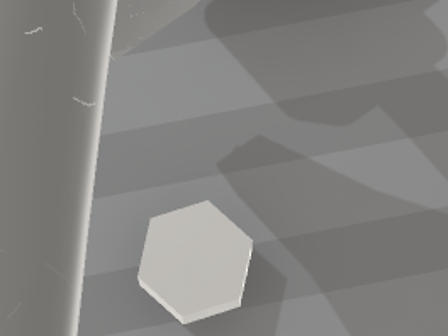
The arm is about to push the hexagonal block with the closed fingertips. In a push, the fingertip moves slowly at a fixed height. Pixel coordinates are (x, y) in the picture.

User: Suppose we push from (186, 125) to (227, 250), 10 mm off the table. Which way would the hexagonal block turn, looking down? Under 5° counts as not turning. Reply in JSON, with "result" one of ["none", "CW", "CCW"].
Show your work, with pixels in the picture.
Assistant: In the picture, it goes mostly down.
The center of mass is at (195, 263).
The push's line passes right of the center of mass.
Pushing down, right of the center of mass, turns it clockwise.
Answer: {"result": "CW"}
